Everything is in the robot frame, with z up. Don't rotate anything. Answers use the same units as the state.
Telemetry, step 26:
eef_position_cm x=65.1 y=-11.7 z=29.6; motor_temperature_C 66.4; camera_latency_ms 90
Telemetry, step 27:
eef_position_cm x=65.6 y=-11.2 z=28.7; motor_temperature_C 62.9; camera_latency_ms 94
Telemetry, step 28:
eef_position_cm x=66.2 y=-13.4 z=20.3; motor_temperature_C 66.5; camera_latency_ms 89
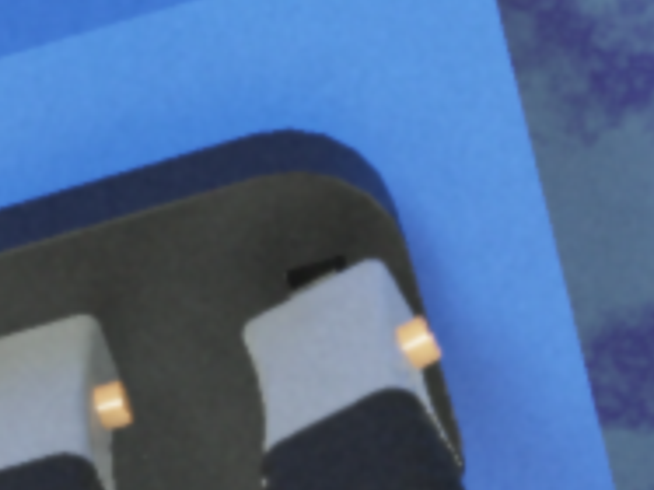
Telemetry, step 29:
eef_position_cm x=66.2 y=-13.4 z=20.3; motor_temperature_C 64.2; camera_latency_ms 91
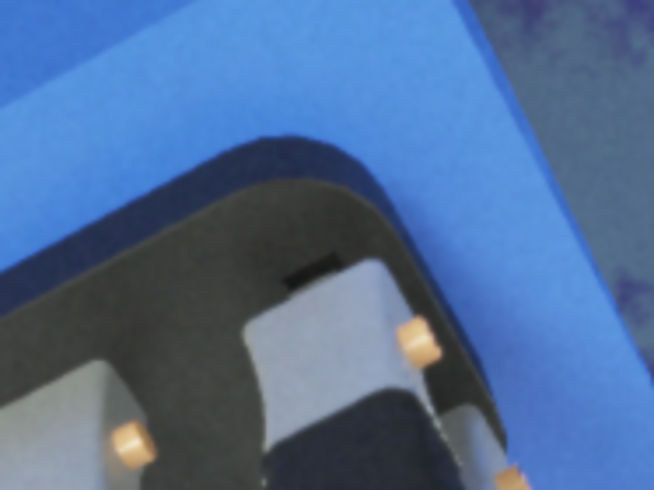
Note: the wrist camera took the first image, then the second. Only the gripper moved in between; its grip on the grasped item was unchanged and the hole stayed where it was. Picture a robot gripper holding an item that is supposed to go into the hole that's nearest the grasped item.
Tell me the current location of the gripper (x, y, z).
x=66.2 y=-13.4 z=20.3
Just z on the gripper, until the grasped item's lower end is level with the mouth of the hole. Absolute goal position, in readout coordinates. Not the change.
x=66.2 y=-13.4 z=20.1
